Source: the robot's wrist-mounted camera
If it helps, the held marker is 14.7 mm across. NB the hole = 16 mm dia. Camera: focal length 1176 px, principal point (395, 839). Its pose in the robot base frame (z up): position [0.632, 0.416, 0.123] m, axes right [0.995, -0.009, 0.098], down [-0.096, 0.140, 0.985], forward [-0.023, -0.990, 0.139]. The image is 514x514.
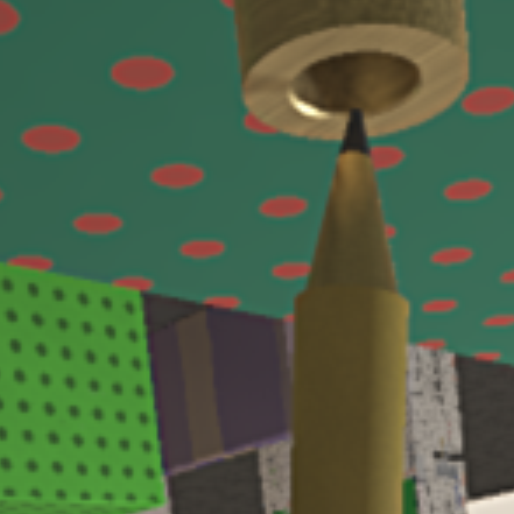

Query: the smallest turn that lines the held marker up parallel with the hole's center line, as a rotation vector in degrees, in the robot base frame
[0, 7, 0]
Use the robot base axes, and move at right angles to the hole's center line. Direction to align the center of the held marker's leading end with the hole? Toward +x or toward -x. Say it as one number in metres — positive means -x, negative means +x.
-0.0003
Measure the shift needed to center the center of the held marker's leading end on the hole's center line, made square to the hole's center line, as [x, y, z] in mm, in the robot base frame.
[0.3, 1.1, 0.0]
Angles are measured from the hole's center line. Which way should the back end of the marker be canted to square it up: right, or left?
It should be canted right.
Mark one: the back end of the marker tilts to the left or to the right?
left
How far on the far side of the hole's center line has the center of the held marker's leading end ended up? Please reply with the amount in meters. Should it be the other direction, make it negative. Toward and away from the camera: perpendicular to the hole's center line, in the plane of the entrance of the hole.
+0.0011
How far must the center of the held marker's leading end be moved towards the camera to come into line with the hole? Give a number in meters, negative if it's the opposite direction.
+0.0011
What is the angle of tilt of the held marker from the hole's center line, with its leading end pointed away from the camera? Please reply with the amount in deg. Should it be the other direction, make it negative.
0
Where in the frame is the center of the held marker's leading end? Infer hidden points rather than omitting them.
(356, 111)
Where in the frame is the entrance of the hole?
(356, 87)
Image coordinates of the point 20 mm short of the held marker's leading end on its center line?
(351, 280)
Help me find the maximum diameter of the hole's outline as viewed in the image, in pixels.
128 px
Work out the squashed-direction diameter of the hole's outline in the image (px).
63 px
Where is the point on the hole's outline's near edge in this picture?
(352, 53)
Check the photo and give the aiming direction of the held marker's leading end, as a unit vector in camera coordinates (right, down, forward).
[0.03, -0.99, -0.14]
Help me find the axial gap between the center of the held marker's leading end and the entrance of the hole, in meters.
0.0022 m
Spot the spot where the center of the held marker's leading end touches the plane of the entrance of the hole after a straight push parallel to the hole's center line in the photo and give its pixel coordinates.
(354, 91)
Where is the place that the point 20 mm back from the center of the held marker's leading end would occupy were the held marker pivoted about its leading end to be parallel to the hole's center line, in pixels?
(372, 279)
